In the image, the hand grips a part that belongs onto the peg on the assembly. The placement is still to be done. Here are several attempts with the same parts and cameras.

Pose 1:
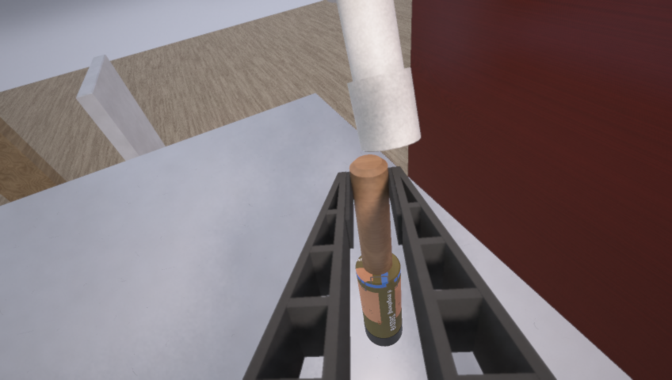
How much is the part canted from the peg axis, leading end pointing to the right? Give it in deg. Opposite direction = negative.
7.0
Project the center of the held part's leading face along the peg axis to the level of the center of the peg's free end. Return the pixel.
(390, 156)
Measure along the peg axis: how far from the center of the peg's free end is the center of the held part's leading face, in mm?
5.6 mm

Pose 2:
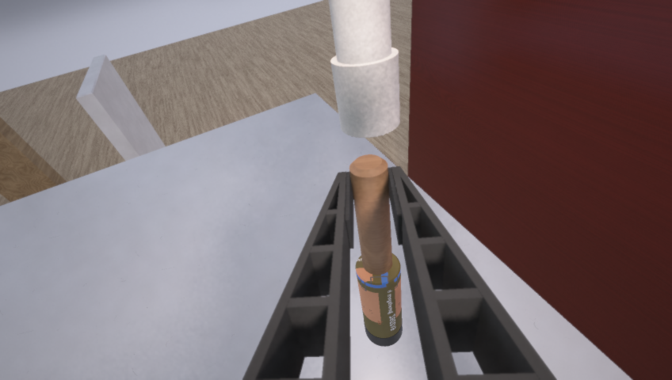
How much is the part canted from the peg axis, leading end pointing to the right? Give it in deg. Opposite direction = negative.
0.3
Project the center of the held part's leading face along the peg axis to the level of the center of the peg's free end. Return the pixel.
(372, 151)
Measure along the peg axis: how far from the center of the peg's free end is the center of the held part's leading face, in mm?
11.7 mm

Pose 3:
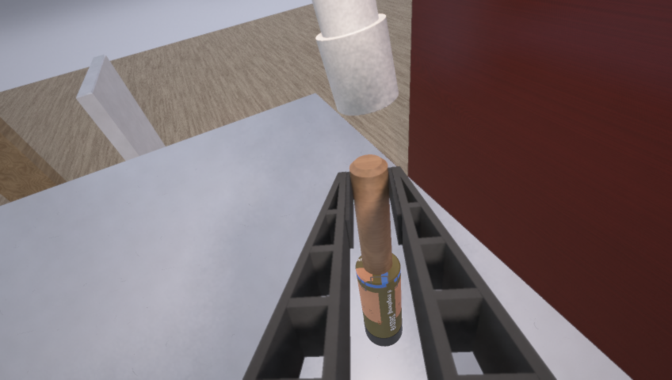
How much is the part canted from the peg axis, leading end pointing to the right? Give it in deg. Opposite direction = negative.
8.0
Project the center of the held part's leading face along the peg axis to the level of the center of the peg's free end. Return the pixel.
(371, 153)
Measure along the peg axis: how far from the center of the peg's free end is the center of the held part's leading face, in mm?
20.9 mm

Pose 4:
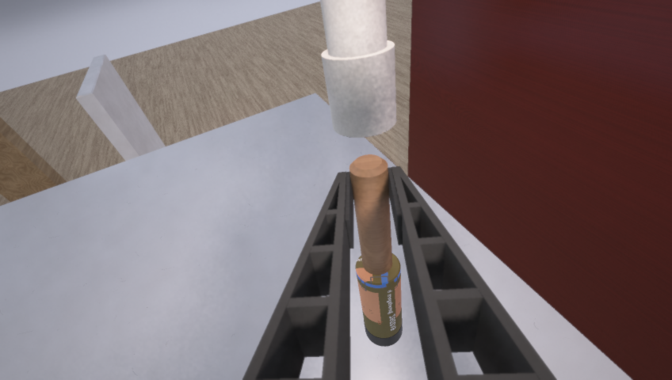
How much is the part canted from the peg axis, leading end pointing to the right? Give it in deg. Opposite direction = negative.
0.0
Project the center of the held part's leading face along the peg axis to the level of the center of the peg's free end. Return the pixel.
(367, 161)
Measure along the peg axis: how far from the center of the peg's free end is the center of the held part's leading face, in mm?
15.5 mm

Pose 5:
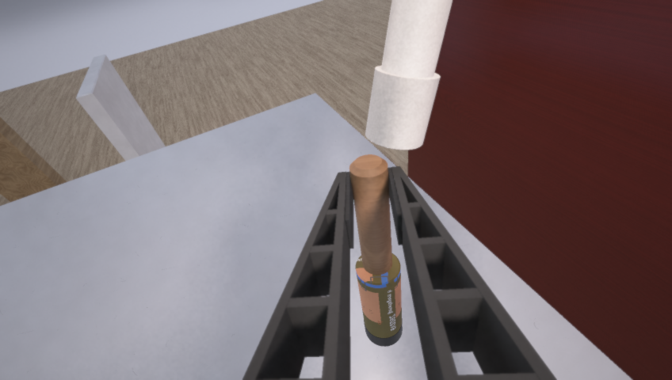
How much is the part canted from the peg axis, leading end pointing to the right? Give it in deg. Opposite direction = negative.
-12.8
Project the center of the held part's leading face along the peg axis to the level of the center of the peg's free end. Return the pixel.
(394, 150)
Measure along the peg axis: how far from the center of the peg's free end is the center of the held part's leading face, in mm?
5.1 mm

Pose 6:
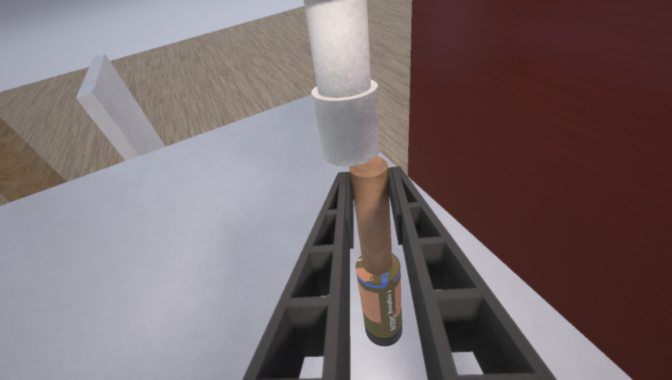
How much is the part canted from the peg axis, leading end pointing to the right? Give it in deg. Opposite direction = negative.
-1.4
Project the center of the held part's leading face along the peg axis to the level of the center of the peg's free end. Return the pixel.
(351, 160)
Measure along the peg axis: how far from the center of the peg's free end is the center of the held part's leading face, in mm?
3.8 mm

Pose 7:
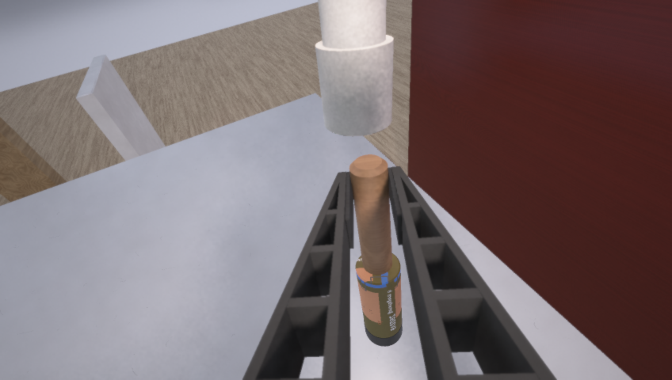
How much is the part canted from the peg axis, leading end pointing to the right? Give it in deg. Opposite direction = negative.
-3.1
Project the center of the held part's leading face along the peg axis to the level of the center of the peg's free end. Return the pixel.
(363, 169)
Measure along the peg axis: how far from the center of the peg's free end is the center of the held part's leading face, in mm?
18.5 mm

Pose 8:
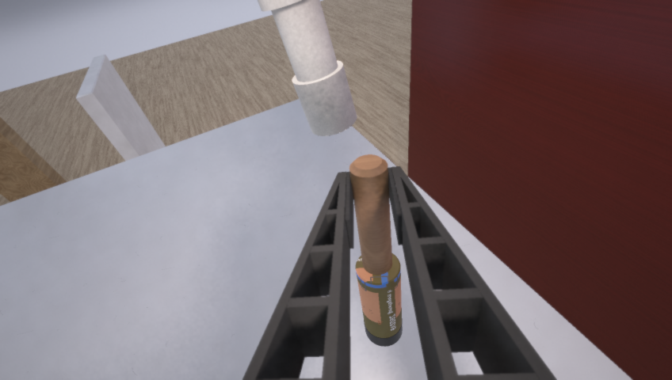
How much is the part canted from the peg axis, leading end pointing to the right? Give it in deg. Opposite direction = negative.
8.1
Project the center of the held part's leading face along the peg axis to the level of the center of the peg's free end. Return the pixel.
(334, 129)
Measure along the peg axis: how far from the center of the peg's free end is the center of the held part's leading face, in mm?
3.1 mm
